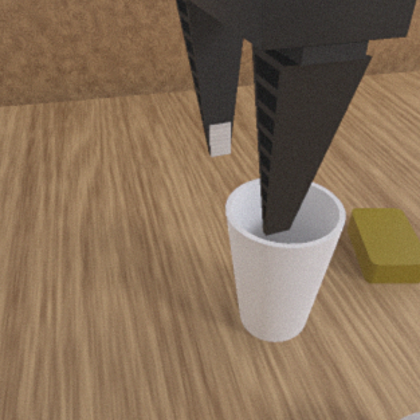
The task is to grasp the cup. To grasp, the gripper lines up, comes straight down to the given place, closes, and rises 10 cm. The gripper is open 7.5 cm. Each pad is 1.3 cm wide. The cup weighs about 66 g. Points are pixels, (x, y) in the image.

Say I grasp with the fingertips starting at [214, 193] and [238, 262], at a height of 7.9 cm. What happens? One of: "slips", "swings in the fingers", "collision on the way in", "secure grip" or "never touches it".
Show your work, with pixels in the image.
Way in: a finger hits the cup at [249, 234].
Answer: collision on the way in
